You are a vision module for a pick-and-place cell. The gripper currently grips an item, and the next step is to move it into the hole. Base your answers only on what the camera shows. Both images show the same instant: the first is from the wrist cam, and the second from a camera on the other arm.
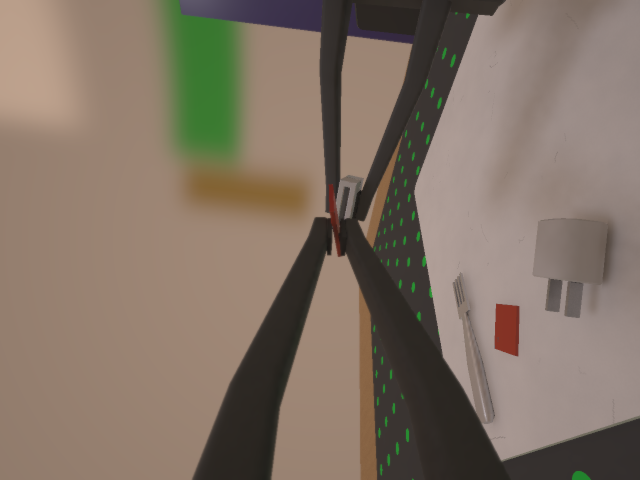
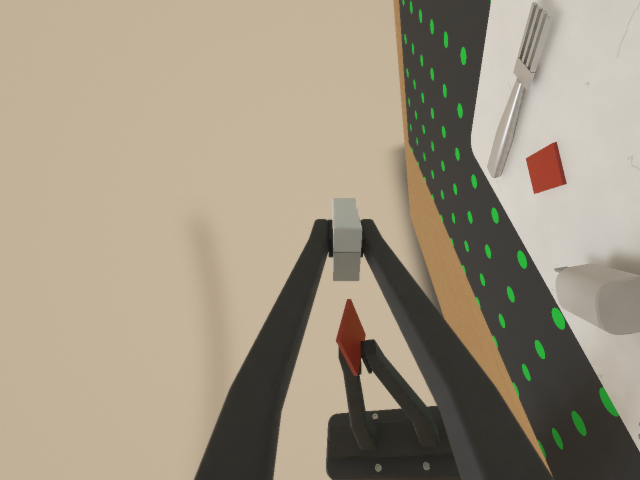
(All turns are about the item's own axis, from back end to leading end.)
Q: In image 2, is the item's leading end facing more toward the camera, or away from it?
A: toward
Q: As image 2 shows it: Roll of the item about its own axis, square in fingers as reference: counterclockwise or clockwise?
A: clockwise
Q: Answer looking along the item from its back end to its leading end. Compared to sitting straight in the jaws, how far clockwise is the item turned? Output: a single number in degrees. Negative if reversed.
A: -13
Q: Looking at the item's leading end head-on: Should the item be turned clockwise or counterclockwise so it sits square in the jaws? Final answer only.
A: counterclockwise
